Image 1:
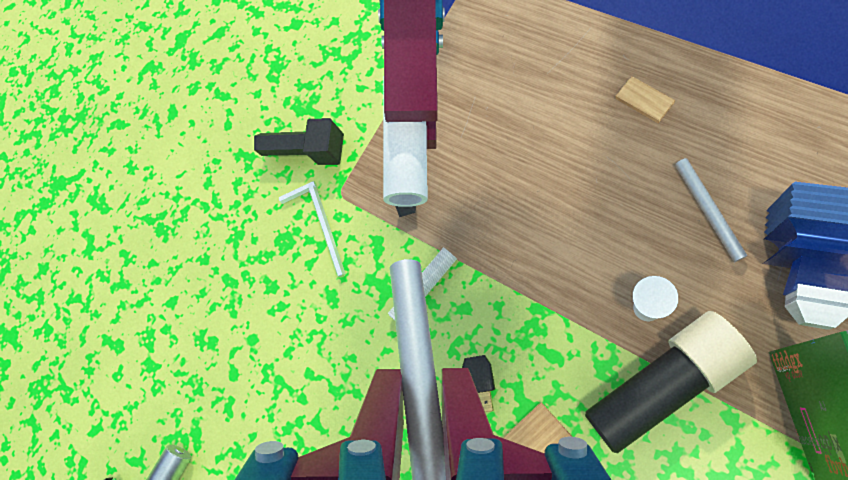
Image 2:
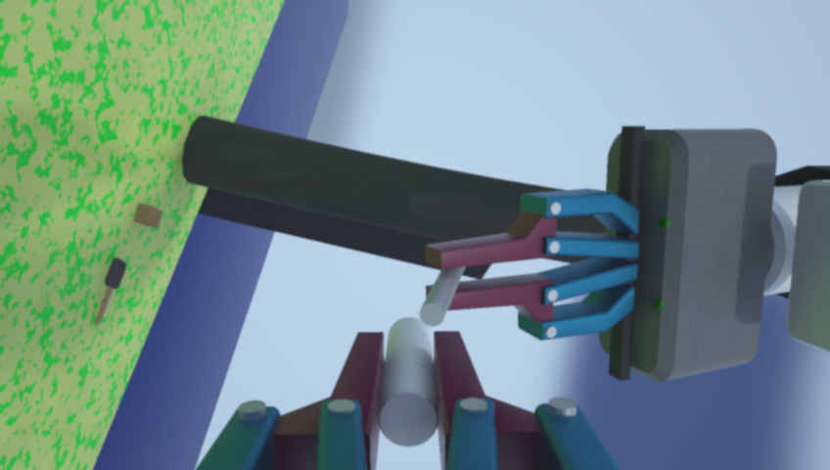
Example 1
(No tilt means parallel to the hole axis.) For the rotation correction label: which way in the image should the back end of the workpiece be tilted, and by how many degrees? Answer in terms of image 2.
Left, 13°
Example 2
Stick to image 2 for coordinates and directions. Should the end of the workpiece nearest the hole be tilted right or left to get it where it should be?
right
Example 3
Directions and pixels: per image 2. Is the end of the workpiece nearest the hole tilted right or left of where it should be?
left
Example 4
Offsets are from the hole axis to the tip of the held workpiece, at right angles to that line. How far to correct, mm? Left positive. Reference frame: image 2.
7.1 mm
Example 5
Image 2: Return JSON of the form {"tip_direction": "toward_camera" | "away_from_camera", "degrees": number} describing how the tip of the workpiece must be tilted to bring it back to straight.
{"tip_direction": "toward_camera", "degrees": 6}
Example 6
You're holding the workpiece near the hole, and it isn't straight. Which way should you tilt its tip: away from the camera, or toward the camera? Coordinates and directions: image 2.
toward
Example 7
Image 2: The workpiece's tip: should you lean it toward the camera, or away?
toward
